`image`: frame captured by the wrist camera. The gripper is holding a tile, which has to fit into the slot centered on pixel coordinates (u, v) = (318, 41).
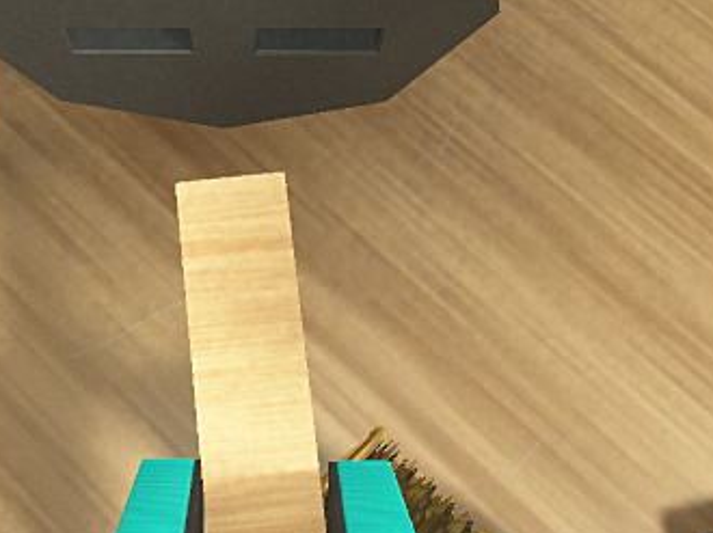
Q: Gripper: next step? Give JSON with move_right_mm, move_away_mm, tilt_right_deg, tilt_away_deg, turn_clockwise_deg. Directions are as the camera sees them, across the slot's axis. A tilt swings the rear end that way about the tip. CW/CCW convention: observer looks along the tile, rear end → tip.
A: {"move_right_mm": 13.4, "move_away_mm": -12.8, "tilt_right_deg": -6, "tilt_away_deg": -5, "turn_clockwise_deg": 1}

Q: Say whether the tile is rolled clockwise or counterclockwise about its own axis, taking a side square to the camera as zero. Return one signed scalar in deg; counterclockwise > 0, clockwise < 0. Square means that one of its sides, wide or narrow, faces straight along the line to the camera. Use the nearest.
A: 0

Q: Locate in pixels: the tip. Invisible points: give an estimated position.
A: [230, 181]

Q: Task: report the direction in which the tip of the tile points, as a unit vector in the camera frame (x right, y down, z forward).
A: [-0.10, -0.98, 0.20]

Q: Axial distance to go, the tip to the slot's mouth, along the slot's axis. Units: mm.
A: 17 mm

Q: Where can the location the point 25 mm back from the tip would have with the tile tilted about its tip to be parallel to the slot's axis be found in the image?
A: [227, 337]

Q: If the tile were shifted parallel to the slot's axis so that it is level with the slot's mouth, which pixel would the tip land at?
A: [232, 81]

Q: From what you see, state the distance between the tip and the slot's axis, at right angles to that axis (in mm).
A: 19
